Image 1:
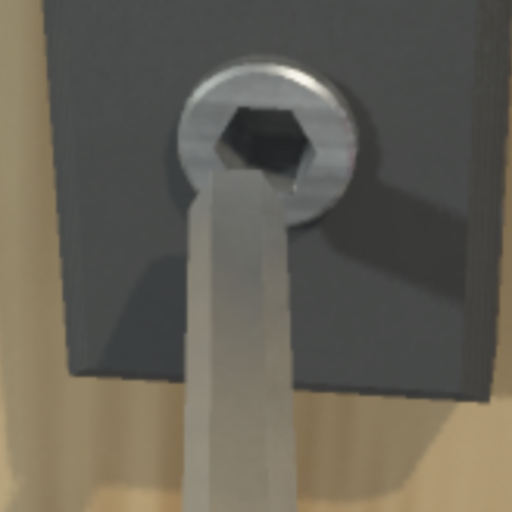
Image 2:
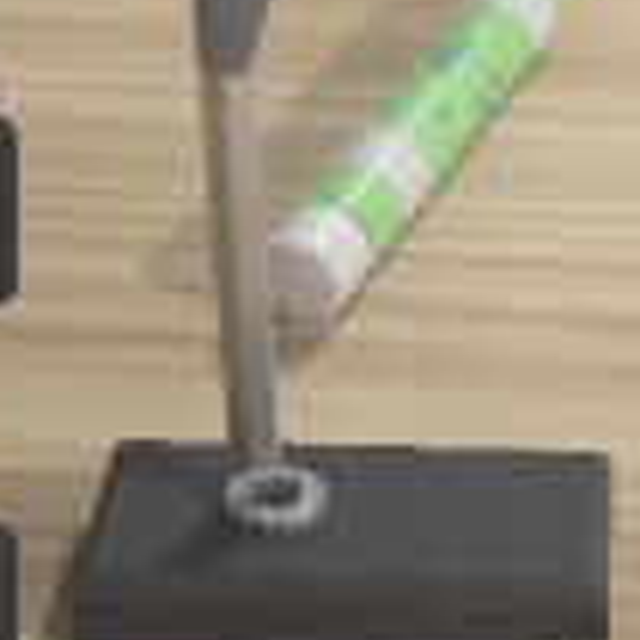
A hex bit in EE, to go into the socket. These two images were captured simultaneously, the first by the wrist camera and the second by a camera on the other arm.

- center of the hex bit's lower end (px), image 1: [237, 205]
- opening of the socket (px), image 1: [265, 150]
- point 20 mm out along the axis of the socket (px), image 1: [217, 313]
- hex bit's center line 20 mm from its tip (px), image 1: [238, 375]
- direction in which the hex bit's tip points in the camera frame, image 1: [-0.03, -0.62, 0.78]
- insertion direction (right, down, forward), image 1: [0.12, -0.62, 0.77]
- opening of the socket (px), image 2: [274, 492]
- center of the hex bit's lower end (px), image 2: [255, 457]
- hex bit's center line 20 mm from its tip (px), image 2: [244, 311]
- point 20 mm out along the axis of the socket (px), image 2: [266, 332]
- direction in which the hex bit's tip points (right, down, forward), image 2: [-0.04, 0.76, 0.65]
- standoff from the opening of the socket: 3.6 mm
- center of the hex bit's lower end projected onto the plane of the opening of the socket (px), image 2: [257, 485]
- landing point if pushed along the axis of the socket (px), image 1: [245, 178]
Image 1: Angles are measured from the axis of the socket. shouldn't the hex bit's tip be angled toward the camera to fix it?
yes
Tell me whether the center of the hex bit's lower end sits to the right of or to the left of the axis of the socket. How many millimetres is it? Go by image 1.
0.7 mm left
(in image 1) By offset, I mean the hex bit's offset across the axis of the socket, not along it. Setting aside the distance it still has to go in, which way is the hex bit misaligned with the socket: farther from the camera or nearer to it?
Farther
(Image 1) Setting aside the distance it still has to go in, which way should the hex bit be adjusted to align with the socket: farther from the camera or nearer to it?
Nearer
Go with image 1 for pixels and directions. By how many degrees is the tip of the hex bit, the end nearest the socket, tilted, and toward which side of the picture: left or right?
8° to the left
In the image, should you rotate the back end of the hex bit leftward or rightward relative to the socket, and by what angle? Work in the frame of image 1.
Leftward, 8°
